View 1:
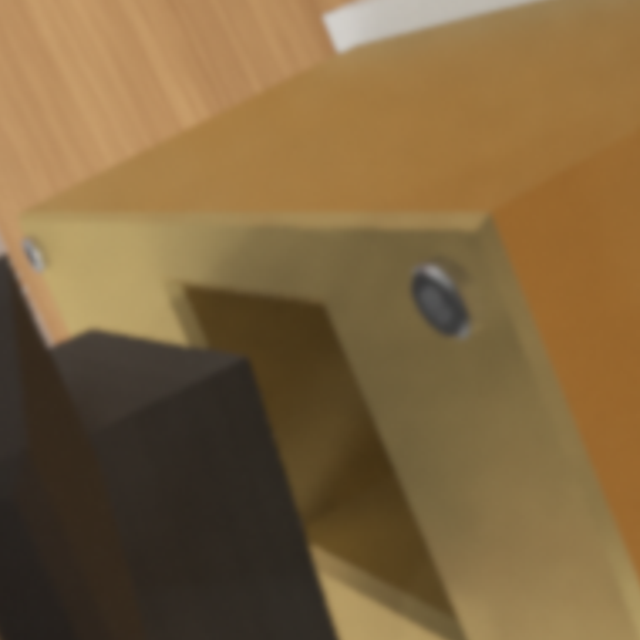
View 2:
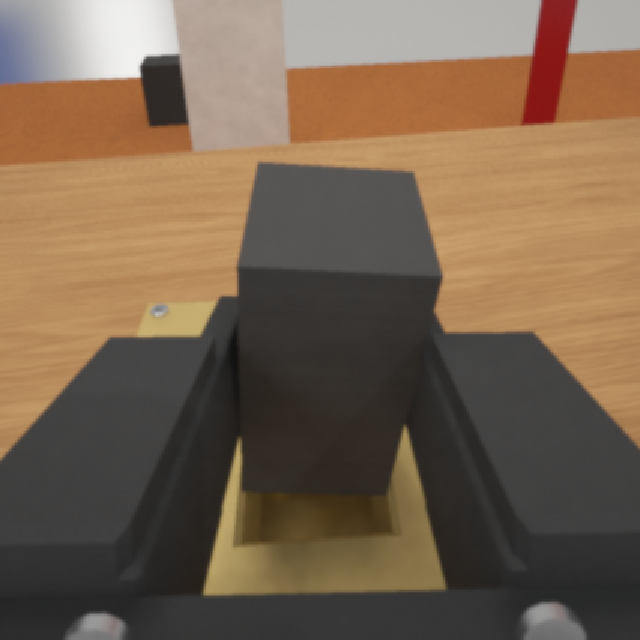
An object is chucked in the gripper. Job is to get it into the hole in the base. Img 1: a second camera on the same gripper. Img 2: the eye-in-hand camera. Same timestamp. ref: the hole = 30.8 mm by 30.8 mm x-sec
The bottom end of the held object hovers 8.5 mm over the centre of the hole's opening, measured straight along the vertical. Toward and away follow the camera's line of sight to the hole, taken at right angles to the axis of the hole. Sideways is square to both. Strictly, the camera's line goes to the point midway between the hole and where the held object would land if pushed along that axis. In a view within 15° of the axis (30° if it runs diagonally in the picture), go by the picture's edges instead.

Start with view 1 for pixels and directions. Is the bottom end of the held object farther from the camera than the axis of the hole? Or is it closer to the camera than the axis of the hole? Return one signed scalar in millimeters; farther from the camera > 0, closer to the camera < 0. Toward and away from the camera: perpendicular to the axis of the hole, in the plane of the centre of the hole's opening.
2.4
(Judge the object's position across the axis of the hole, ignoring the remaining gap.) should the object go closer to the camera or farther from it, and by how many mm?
closer to the camera, 2.4 mm
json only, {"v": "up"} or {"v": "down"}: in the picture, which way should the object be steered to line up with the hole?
{"v": "down"}
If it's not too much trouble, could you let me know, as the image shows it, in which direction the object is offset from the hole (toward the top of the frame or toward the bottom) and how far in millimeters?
Toward the top of the frame, 1.4 mm
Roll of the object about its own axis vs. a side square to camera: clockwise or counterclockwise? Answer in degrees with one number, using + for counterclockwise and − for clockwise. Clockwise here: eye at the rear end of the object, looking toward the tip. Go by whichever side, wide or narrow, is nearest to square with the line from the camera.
-24
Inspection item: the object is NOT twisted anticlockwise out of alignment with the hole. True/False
True
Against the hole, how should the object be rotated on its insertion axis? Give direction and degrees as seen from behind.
Anticlockwise 2°
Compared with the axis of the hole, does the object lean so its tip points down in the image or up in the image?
down
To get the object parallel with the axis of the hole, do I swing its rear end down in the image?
yes
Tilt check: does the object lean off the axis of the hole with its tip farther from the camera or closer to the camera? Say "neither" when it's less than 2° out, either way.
farther
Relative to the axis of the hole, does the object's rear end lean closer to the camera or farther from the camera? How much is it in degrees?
closer, 8°
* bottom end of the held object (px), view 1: (209, 478)
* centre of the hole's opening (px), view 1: (297, 444)
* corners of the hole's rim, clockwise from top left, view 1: (169, 290), (320, 313), (458, 636), (281, 541)
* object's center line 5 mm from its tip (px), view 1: (167, 501)
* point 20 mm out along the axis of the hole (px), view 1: (120, 548)
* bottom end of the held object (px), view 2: (315, 429)
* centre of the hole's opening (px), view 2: (315, 465)
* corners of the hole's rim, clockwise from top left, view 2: (251, 413), (373, 406), (393, 528), (240, 539)
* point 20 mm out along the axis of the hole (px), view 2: (312, 402)
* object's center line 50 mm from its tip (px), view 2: (333, 256)
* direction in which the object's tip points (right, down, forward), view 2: [-0.08, 0.83, 0.55]
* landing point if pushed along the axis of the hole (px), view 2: (316, 454)
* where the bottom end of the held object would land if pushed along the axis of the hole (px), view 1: (282, 436)
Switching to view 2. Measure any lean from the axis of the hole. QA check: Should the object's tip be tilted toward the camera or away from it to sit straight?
The tip should be tilted 6° toward the camera.
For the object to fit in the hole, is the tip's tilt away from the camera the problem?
Yes
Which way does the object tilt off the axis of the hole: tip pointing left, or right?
left
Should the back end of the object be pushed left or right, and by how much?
Left, 5°
